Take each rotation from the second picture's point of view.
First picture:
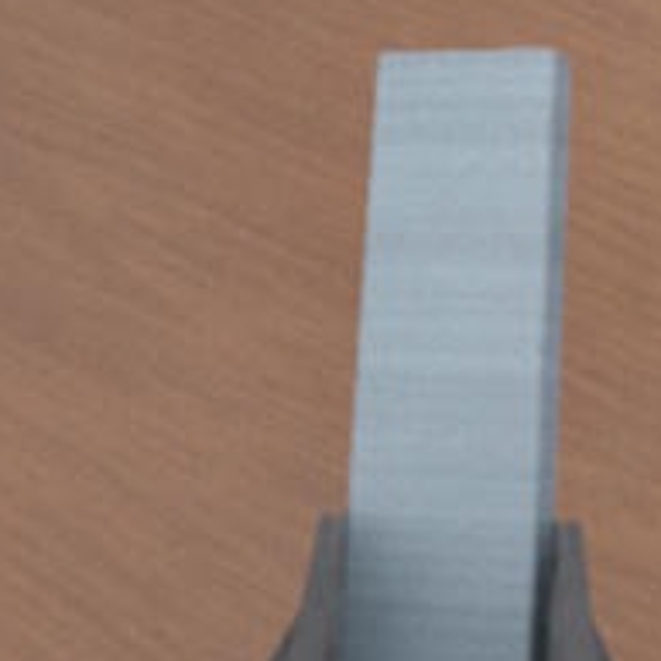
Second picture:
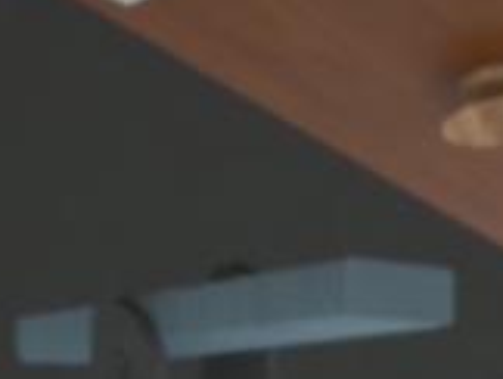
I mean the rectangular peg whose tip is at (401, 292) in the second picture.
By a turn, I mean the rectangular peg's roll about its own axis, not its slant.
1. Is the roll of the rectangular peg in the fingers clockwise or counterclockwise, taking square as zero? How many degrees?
Clockwise, 19 degrees

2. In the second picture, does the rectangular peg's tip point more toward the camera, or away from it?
Toward
